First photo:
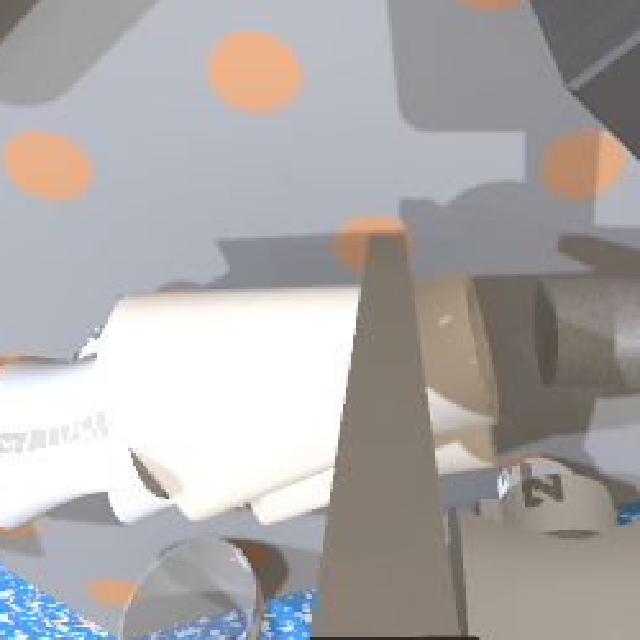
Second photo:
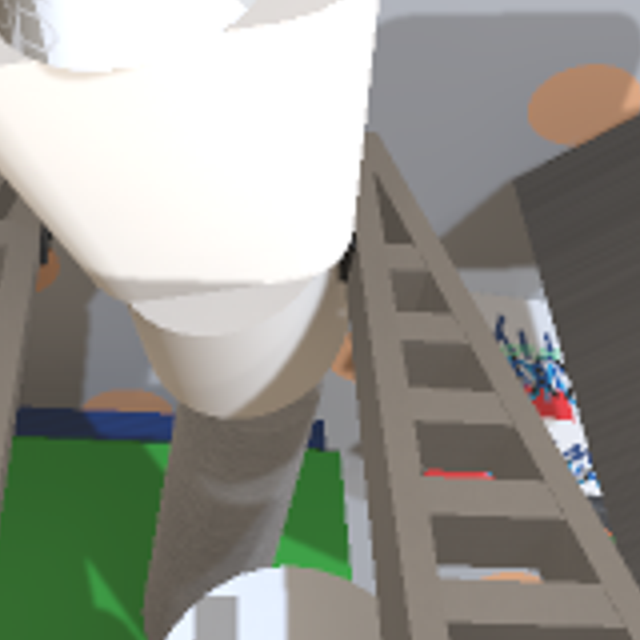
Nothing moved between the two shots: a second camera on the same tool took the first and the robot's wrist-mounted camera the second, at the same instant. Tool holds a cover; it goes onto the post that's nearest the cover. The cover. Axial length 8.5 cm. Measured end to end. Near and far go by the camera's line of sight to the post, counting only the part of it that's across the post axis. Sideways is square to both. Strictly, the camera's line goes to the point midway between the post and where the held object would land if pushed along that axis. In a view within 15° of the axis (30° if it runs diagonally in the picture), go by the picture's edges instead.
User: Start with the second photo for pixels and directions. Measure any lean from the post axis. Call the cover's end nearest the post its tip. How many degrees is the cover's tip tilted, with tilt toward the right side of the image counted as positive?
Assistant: 17°
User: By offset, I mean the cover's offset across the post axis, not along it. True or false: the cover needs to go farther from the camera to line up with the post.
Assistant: True
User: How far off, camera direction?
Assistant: 1 mm too close to the camera.
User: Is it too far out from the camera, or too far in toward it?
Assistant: Too far in toward the camera, 1 mm.
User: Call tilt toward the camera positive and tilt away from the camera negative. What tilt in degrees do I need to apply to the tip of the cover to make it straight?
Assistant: +5°
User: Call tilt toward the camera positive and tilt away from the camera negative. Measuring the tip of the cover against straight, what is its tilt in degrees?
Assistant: -5°
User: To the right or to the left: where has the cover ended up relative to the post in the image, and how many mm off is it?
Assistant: To the left, 2 mm
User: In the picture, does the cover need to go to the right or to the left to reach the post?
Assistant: It needs to go to the right.
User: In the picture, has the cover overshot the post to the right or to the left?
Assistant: It has overshot to the left.
